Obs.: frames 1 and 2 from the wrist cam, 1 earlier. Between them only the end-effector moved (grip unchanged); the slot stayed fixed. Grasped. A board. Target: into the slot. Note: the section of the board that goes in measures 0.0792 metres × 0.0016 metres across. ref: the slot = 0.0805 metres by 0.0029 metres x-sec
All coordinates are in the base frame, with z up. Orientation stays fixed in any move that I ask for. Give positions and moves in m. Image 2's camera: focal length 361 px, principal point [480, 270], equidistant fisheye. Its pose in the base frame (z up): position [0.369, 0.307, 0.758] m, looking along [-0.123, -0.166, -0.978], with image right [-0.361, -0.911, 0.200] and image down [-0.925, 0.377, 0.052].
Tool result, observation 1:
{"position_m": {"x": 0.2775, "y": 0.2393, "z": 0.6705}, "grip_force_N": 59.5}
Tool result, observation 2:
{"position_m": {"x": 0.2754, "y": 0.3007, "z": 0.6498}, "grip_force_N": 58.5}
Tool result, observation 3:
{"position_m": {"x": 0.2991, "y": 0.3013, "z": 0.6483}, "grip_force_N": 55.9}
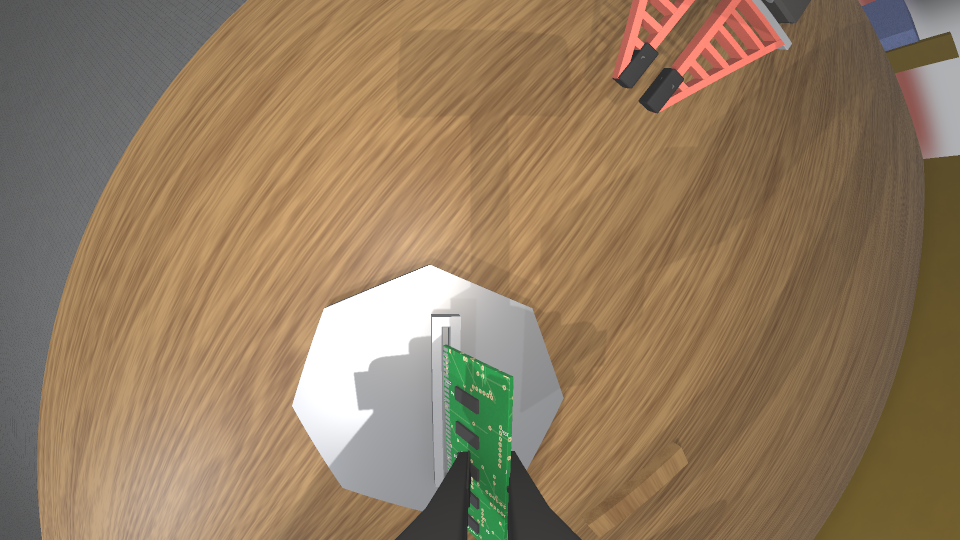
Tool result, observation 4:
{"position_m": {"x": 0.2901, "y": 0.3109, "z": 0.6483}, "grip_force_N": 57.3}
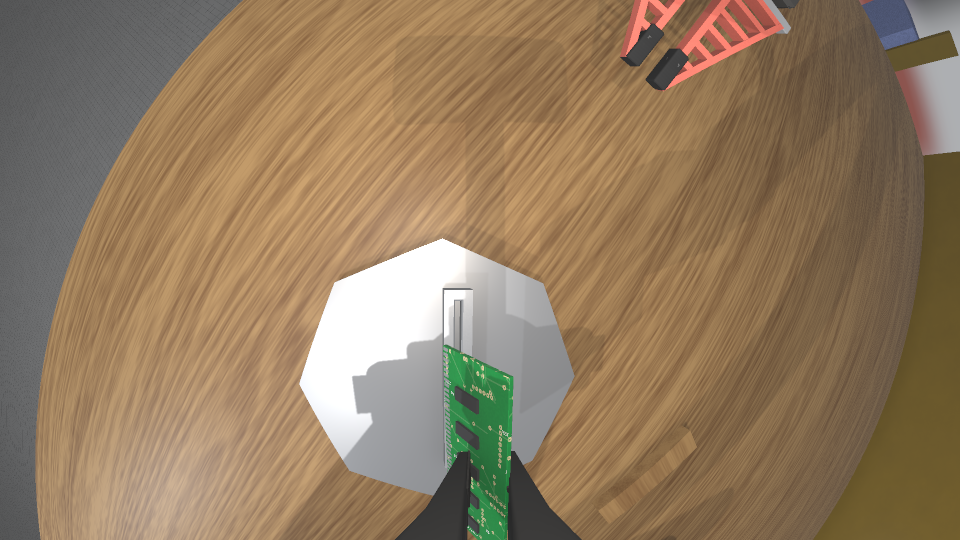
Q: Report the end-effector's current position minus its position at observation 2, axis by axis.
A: {"x": 0.0147, "y": 0.0102, "z": -0.0015}
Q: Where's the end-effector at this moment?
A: {"x": 0.2901, "y": 0.3109, "z": 0.6483}
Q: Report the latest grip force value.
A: 57.3 N
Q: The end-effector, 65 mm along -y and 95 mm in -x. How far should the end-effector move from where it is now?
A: {"x": -0.0950, "y": -0.0650, "z": 0.0000}
